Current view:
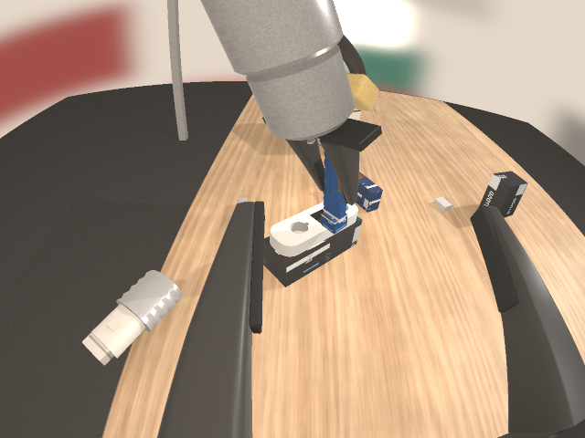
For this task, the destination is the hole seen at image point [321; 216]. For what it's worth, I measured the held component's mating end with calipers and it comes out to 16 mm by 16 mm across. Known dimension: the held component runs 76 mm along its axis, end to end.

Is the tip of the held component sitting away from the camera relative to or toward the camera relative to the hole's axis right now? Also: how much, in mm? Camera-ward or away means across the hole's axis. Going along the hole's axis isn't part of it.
19.2 mm toward

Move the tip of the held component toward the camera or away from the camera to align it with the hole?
Away

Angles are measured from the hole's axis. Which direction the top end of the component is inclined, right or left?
It is inclined to the left.

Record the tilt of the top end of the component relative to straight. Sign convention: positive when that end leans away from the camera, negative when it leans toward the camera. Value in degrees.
-5°

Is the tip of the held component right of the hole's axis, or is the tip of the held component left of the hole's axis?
Right

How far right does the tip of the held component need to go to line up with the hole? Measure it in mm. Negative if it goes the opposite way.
-12.2

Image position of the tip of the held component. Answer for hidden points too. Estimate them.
(334, 225)

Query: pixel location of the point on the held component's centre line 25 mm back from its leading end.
(334, 203)

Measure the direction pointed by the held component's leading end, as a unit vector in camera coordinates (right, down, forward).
[0.07, 0.73, 0.68]

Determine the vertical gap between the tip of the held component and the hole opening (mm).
6.6

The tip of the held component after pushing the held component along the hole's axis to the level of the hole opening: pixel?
(333, 231)

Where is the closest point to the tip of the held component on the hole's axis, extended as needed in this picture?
(322, 210)

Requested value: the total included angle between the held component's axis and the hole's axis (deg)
8
